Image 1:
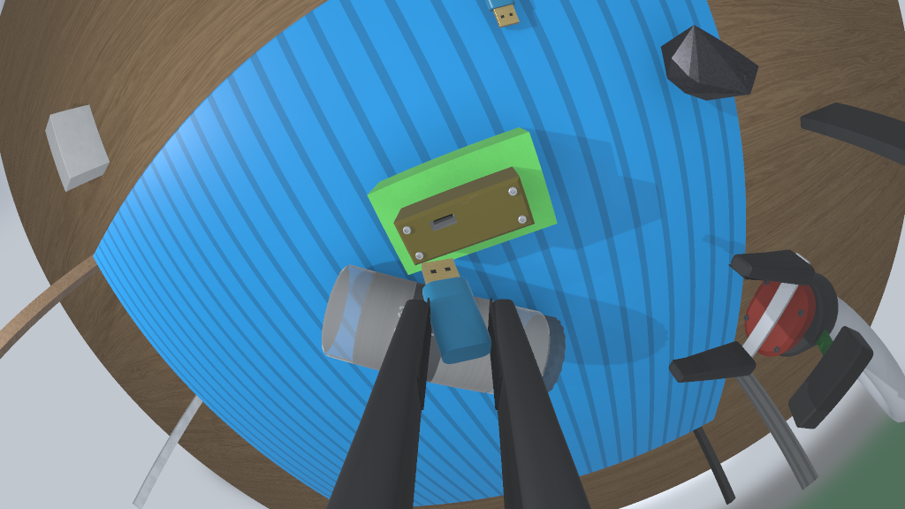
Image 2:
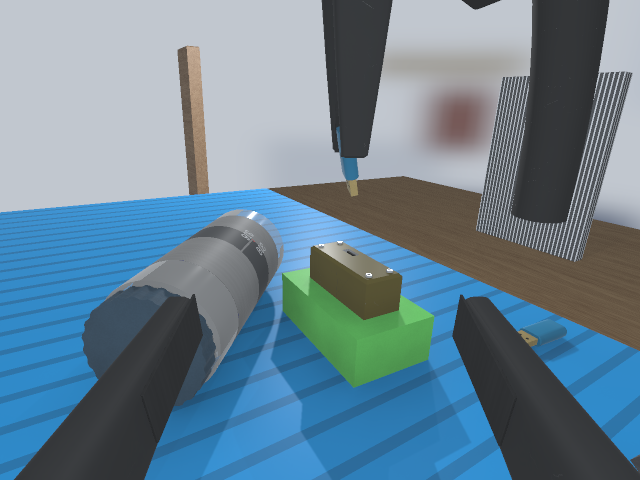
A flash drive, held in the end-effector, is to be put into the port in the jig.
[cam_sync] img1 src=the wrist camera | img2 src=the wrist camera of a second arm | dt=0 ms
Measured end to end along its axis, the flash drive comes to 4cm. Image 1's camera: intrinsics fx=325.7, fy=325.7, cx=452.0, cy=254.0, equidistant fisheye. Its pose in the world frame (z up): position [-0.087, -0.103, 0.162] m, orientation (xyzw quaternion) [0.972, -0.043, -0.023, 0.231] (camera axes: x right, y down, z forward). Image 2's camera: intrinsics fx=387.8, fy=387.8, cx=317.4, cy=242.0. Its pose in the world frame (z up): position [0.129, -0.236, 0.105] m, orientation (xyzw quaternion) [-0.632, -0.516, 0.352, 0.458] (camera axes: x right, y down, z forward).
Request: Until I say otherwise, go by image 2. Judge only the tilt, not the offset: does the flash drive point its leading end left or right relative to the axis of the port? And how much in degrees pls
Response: Right, 9 degrees

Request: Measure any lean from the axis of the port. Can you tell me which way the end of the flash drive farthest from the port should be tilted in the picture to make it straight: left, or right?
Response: Right

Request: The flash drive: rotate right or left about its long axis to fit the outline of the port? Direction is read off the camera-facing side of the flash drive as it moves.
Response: Right

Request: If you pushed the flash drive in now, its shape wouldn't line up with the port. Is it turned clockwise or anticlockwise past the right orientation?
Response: It's turned clockwise past it.

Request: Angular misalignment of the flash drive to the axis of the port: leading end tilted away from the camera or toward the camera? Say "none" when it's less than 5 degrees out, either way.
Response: Away

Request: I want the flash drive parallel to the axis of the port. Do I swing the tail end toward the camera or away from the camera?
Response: Away

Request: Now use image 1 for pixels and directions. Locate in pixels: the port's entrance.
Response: (443, 222)

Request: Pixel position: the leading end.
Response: (437, 264)

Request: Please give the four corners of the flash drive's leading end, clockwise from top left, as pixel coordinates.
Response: (421, 262), (452, 257), (452, 266), (421, 271)

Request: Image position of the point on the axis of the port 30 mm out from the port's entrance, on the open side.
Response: (439, 249)

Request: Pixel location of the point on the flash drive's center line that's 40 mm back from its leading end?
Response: (467, 352)

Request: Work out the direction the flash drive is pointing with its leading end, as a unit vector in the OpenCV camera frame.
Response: [-0.26, -0.63, 0.73]

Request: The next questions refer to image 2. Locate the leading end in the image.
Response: (352, 191)

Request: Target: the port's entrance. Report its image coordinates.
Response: (350, 252)

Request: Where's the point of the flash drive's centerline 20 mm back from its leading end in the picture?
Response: (348, 162)

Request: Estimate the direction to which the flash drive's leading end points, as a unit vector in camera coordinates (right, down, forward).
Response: [0.17, 0.78, 0.60]

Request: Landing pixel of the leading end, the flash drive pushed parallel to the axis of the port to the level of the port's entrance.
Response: (349, 252)

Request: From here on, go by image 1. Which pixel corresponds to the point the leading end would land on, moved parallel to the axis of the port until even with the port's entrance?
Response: (442, 224)
